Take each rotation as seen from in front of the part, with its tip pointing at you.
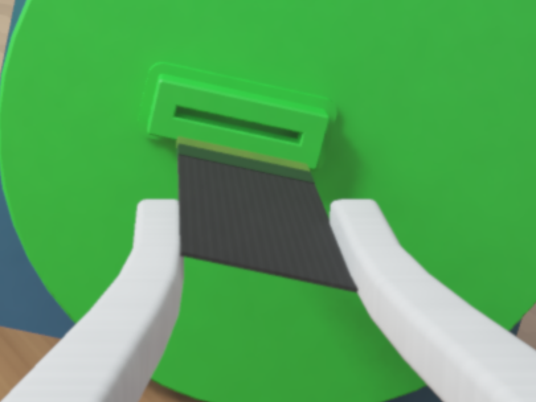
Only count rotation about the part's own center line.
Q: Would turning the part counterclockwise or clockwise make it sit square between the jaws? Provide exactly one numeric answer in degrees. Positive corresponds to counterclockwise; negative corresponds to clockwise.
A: -13
